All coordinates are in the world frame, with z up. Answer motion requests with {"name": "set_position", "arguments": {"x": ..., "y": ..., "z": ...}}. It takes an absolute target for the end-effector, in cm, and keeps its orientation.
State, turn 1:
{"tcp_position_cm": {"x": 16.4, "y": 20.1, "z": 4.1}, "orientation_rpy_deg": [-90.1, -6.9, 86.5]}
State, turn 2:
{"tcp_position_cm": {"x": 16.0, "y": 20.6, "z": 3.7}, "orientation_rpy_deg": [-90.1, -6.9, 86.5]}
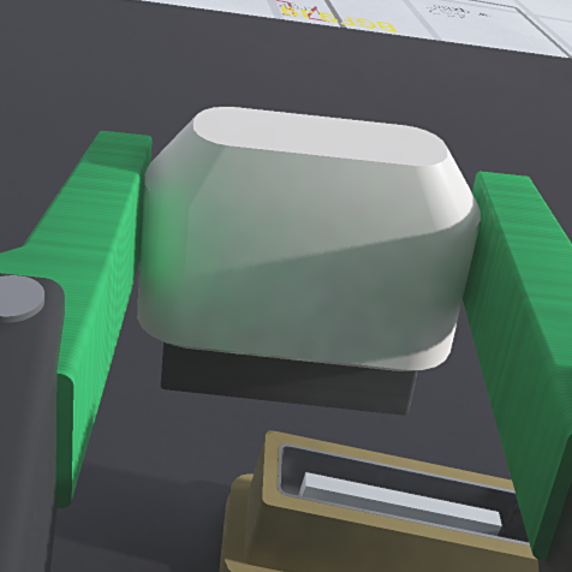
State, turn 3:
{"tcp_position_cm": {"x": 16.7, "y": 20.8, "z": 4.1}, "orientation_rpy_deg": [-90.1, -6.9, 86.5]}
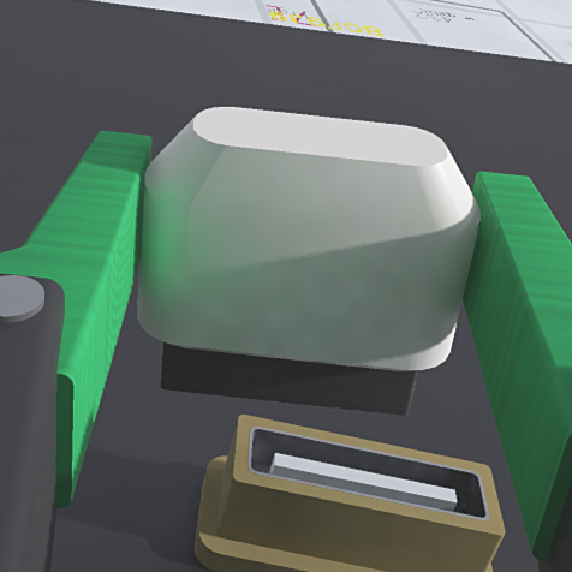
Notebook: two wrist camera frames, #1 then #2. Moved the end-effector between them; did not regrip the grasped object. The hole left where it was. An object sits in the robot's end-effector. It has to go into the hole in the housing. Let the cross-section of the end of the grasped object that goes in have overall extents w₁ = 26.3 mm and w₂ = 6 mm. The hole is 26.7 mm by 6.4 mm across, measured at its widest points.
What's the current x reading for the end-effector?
16.7 cm
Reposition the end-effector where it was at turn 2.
{"name": "set_position", "arguments": {"x": 16.0, "y": 20.6, "z": 3.7}}
